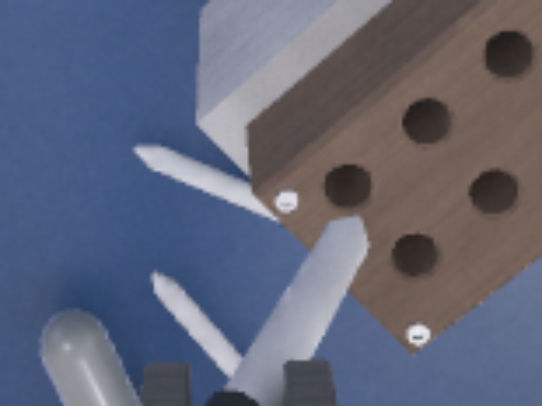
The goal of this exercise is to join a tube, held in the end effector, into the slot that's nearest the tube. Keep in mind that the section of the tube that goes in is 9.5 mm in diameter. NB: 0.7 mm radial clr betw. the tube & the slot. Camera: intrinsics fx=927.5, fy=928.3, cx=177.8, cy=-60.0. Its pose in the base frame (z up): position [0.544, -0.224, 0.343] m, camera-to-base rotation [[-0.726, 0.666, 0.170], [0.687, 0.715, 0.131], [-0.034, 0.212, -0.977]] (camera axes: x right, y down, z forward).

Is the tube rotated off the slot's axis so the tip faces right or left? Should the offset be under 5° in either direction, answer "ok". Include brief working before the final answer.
Tip at (357, 220)
50 mm back along its center line: (275, 362)
If it were straight, that would be at (404, 378)
The difference has a component of 120.3 px left
At about 6.09 px/mm, that's 120.3 / 6.09 = 19.8 mm
Its back end leans asin(19.8 / 50) = 23° that way, so its tip points right
Answer: right

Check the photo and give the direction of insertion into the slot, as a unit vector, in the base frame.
[0.00, 0.00, -1.00]

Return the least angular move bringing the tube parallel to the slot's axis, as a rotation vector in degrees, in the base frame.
[-16, -18, 0]

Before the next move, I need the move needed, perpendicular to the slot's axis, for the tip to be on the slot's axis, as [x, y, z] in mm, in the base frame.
[-0.9, -1.2, 0.0]

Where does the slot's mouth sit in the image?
(348, 188)

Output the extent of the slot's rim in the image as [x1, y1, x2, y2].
[324, 166, 372, 210]

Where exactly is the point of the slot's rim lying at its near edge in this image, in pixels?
(342, 166)

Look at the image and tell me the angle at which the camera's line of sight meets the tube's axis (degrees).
33°

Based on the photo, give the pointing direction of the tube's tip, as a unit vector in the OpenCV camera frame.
[0.44, -0.21, 0.87]

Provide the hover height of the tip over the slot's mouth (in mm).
12.0 mm

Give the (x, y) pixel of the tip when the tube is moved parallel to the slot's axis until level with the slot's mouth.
(348, 194)

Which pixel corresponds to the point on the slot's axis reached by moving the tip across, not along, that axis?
(356, 214)

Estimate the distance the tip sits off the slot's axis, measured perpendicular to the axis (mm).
1.5 mm
